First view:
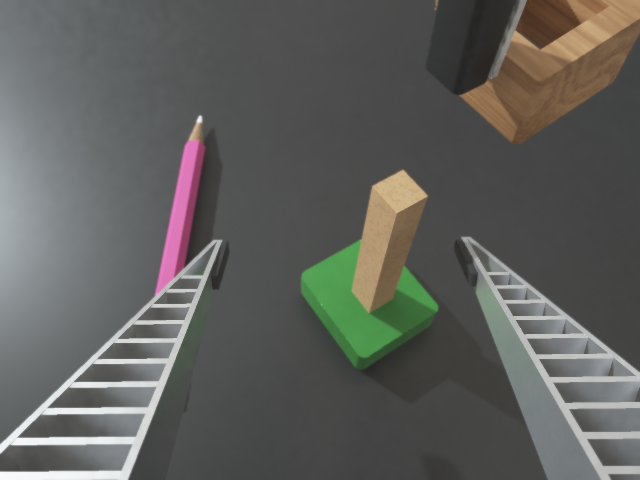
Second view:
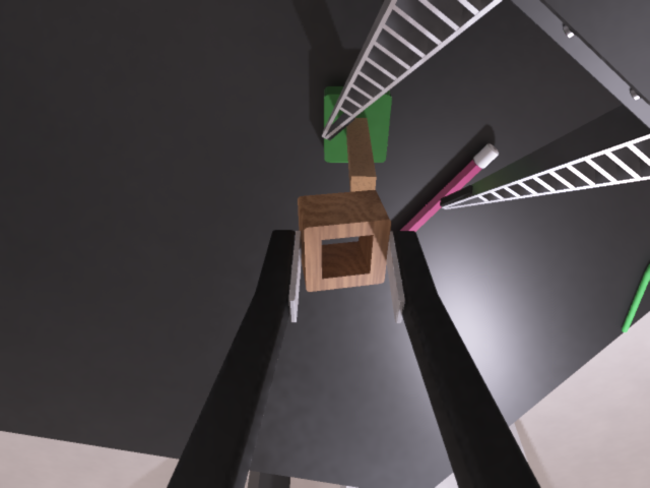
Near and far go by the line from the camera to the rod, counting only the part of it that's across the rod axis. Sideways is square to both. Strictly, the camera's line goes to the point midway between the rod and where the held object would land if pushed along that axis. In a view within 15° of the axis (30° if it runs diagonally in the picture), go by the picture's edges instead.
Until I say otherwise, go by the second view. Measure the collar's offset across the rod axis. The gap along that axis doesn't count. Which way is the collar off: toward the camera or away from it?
Toward the camera, 13.9 mm.
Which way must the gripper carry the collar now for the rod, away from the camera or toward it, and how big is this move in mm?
Away from the camera, 13.9 mm.
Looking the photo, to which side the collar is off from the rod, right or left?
Left
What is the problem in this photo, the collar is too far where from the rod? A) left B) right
A
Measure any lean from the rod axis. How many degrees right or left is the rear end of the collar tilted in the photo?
10° right.
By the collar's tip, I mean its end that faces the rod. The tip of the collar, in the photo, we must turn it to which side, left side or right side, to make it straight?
right
